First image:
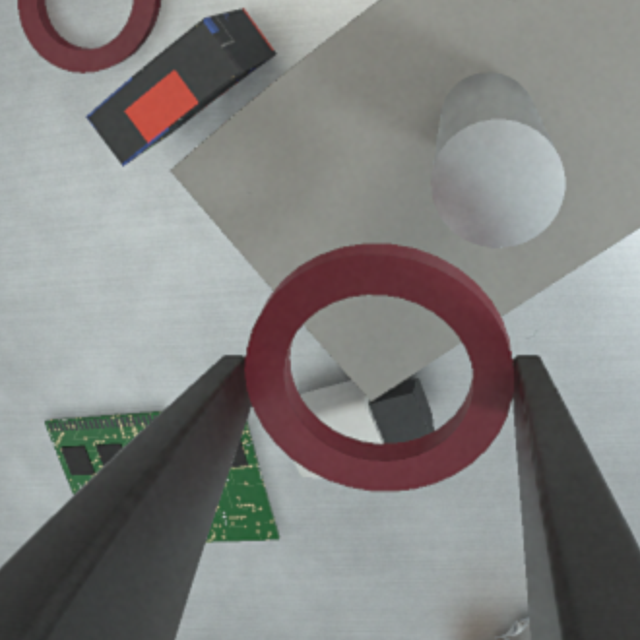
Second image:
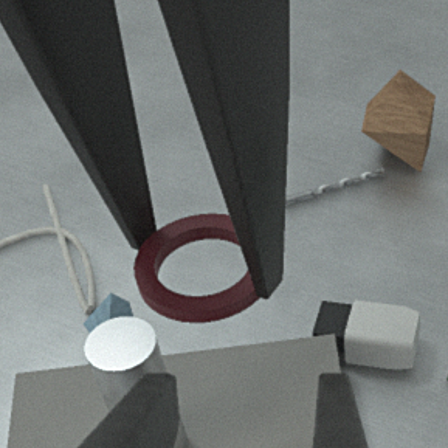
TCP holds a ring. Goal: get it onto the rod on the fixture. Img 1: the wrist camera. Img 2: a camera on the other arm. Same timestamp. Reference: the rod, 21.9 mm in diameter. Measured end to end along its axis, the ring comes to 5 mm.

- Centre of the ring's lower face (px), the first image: [380, 366]
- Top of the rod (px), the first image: [498, 185]
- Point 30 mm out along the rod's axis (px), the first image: [507, 247]
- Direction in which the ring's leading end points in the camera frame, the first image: [0.00, -0.48, 0.88]
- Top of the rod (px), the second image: [120, 343]
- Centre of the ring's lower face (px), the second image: [205, 272]
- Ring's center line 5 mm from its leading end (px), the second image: [203, 260]
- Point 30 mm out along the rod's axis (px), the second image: [95, 274]
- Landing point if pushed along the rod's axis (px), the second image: [214, 310]
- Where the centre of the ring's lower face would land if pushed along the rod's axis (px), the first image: [389, 321]
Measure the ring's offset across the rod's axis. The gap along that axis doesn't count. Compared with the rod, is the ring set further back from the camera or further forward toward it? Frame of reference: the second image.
Further back
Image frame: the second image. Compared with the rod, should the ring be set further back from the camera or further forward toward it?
Further forward
